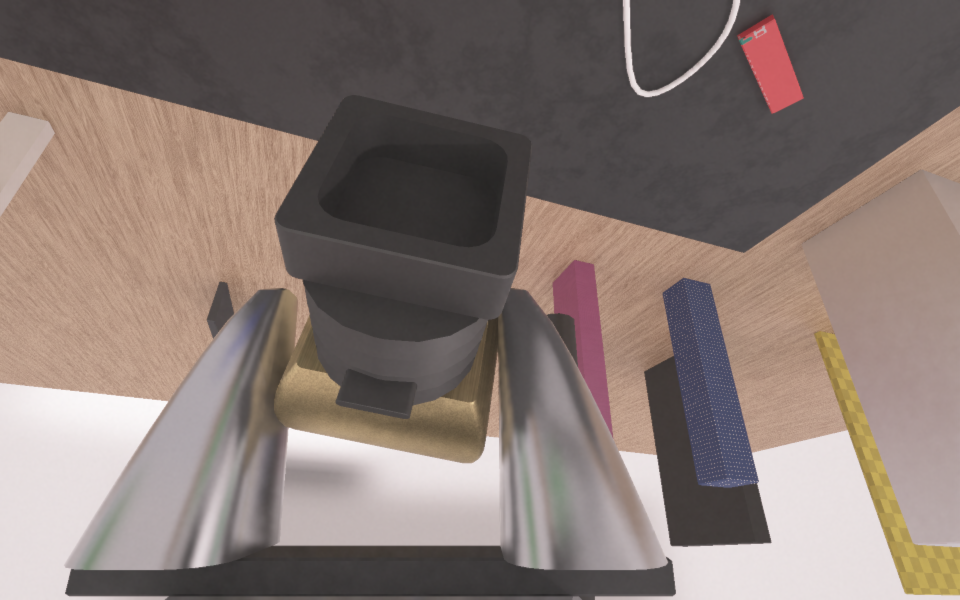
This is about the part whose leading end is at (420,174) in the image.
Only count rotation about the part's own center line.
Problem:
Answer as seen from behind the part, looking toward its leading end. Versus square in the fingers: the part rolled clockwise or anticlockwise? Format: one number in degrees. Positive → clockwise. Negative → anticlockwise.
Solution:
-8
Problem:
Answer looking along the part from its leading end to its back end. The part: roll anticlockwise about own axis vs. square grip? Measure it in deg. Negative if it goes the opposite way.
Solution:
-8
